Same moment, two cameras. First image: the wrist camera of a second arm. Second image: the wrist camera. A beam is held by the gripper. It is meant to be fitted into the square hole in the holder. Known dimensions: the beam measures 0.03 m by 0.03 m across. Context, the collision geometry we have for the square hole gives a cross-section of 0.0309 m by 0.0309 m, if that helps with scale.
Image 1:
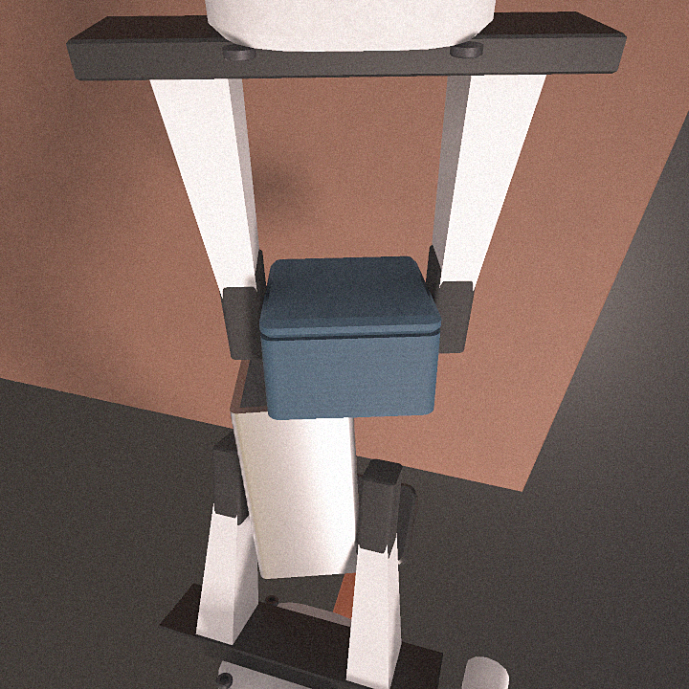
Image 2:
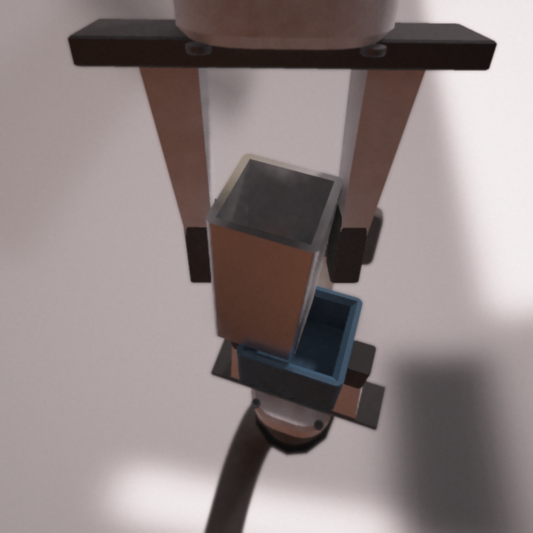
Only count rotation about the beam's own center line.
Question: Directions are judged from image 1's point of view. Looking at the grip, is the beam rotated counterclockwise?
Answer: Yes
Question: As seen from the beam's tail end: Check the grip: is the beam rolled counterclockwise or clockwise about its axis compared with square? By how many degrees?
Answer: Clockwise, 19°
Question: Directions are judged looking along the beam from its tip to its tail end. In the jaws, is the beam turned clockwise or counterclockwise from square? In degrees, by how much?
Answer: Counterclockwise, 19°
